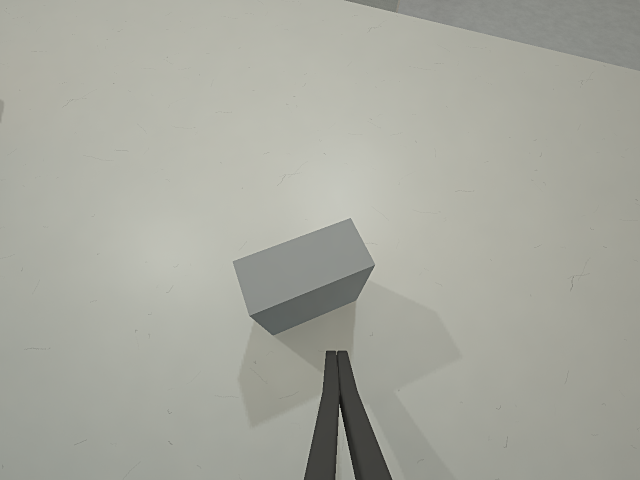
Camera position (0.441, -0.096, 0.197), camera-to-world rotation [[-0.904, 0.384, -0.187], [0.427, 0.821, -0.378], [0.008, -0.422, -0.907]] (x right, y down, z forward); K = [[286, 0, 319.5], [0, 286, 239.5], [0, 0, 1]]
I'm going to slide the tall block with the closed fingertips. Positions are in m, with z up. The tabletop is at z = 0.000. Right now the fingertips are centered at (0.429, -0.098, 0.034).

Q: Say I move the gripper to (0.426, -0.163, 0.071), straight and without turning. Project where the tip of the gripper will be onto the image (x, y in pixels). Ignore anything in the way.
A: (288, 225)

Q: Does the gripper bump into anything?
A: Yes
